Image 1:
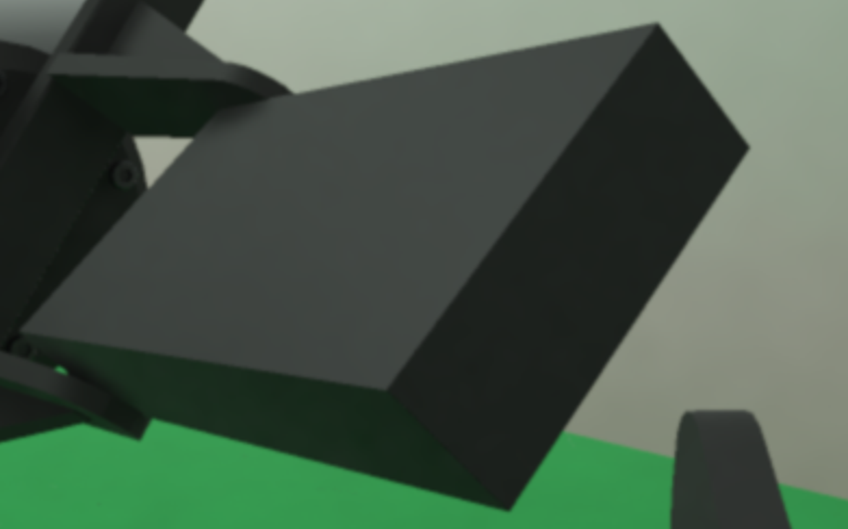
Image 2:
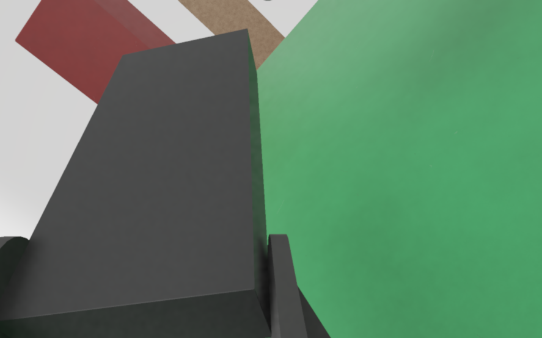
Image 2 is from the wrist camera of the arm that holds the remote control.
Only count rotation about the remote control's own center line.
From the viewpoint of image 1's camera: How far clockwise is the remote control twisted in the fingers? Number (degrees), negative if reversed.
12
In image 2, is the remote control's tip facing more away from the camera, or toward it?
away
